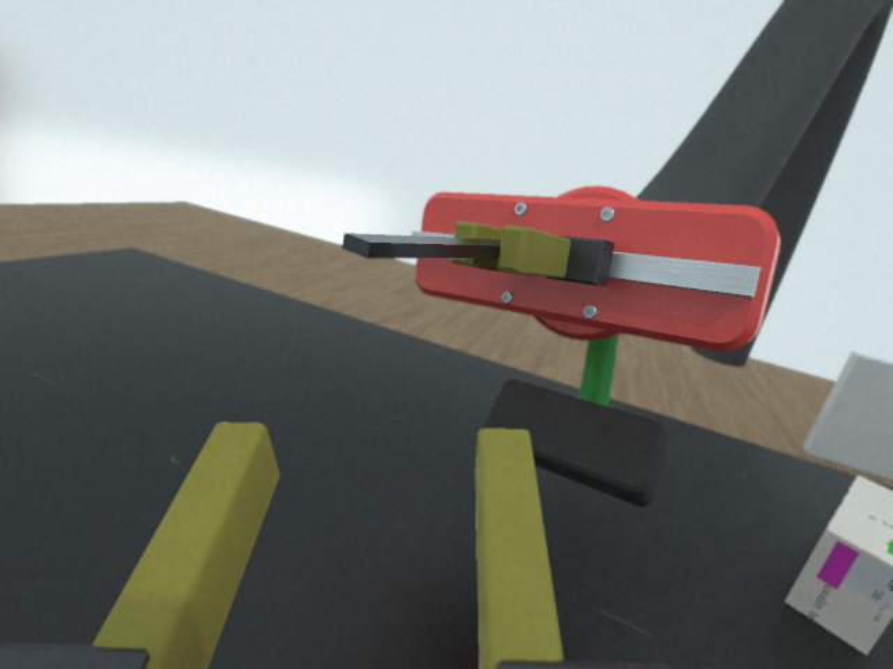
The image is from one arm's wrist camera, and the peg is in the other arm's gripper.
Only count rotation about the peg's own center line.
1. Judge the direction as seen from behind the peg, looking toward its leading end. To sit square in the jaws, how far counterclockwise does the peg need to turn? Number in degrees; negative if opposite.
-9
